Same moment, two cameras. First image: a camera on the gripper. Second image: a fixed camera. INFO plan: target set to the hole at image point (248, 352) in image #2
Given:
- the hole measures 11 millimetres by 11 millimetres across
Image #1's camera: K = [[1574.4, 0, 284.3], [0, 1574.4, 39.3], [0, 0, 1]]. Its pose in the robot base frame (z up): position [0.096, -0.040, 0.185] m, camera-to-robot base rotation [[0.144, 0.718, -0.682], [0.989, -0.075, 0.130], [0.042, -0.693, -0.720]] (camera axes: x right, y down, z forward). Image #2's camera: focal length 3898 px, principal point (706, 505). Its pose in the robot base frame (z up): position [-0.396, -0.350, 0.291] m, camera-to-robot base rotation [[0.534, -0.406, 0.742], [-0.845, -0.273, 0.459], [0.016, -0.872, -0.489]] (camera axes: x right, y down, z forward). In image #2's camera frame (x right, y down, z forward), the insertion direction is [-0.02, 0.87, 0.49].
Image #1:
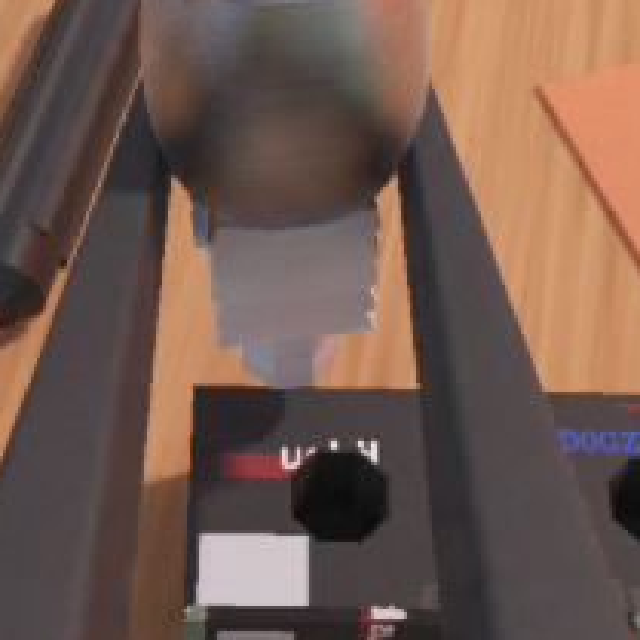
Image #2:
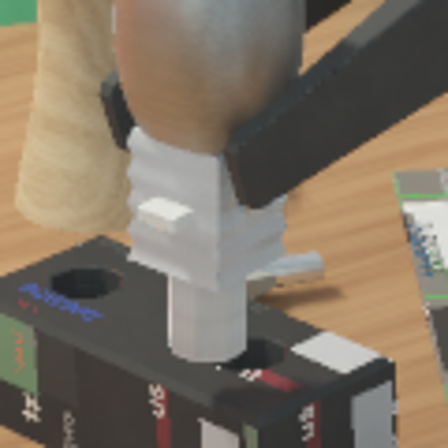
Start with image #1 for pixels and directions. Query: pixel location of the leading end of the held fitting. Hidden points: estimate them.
(287, 348)

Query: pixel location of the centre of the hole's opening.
(339, 494)

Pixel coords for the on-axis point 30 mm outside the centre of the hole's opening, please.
(359, 348)

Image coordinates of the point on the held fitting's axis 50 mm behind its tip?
(283, 58)

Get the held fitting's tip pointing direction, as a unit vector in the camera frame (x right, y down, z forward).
[0.01, 0.68, 0.74]

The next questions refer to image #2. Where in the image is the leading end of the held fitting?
(207, 345)

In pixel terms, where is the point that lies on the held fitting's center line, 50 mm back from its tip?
(208, 30)

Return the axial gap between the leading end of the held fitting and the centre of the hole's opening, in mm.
8.5 mm

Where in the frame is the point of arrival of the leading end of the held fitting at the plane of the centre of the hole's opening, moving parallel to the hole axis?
(209, 397)

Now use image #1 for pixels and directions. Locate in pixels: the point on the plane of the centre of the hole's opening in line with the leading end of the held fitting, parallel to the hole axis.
(284, 387)

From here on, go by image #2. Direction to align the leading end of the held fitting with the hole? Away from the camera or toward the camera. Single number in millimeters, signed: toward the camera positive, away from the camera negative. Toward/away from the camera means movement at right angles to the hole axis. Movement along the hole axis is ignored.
-13.8

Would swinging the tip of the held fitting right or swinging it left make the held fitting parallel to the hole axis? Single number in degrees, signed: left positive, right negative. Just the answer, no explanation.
-3

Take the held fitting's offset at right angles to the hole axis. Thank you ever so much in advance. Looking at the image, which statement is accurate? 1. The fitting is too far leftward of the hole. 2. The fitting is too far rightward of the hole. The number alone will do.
1

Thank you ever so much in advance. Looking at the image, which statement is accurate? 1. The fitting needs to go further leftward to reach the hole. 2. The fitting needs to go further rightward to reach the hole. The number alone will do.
2

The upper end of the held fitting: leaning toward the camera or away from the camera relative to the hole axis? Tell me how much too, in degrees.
toward, 1°
